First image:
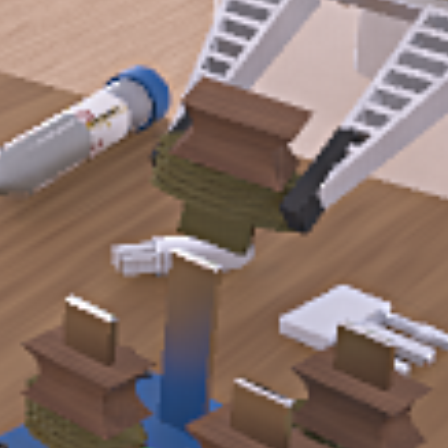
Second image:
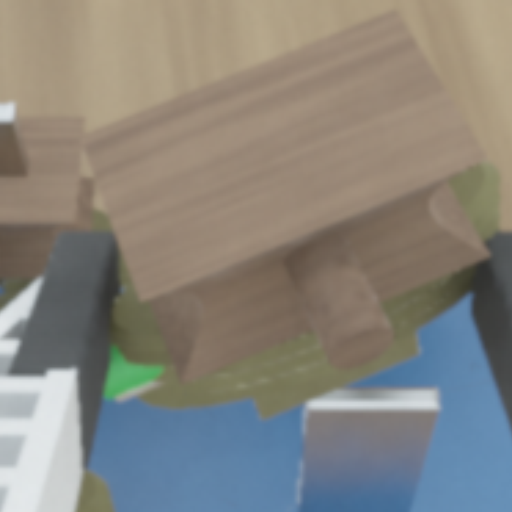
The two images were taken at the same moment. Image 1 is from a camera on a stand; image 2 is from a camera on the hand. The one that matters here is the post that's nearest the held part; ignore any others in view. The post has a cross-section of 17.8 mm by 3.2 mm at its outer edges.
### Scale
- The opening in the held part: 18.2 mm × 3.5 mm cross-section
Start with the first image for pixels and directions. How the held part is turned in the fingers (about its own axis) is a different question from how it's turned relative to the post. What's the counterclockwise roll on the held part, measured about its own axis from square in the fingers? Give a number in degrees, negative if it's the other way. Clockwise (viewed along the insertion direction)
20
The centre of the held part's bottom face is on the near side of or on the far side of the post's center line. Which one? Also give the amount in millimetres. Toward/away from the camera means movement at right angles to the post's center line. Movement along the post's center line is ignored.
near side, 3.8 mm
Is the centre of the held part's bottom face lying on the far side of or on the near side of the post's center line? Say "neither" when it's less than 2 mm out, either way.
near side
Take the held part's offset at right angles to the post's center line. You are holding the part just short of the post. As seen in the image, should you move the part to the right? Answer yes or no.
No
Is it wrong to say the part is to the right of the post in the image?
No
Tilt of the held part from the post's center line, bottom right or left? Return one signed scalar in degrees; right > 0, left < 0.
-8
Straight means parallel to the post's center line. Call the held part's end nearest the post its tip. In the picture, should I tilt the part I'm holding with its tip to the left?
No
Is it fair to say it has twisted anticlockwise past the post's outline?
Yes
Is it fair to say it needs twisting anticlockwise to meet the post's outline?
No
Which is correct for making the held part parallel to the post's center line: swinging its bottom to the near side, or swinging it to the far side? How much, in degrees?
near side, 5 degrees
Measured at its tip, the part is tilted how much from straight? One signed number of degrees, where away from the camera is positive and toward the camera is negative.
+5°
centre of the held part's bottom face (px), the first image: (213, 239)
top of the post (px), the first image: (196, 257)
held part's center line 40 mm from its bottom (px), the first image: (241, 128)
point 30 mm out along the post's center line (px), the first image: (203, 170)
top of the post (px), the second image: (373, 395)
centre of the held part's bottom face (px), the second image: (331, 365)
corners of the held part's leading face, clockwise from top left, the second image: (242, 374), (397, 309), (421, 355), (262, 422)
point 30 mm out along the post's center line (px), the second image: (393, 280)
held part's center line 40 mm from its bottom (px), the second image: (286, 189)
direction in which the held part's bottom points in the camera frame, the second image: [0.16, 0.54, 0.82]
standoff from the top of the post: 8.4 mm
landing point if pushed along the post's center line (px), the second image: (327, 394)
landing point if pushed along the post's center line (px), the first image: (211, 264)
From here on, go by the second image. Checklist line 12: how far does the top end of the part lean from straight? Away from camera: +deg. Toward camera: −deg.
-2°
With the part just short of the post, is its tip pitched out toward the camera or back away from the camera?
Back away from the camera
